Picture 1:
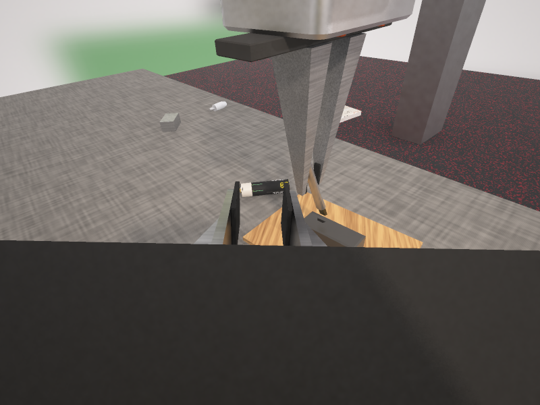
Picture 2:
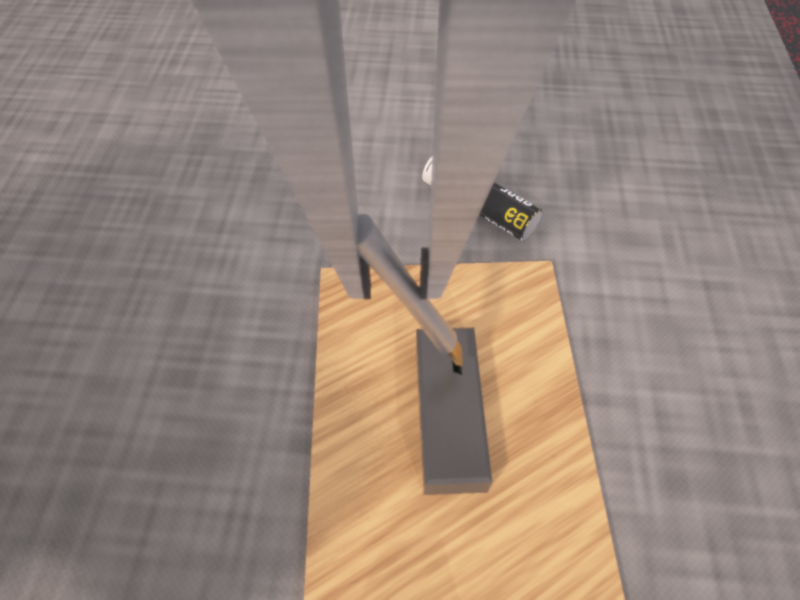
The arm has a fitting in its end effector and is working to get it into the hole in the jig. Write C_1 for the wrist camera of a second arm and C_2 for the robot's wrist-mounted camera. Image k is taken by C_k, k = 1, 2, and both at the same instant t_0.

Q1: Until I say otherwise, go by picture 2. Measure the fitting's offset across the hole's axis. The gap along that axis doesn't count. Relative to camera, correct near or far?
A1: Far
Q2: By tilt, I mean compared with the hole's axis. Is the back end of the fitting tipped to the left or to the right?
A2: left
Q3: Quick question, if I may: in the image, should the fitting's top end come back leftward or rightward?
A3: It should come back 23° rightward.
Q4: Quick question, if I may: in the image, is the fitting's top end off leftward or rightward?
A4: It is off 23° leftward.
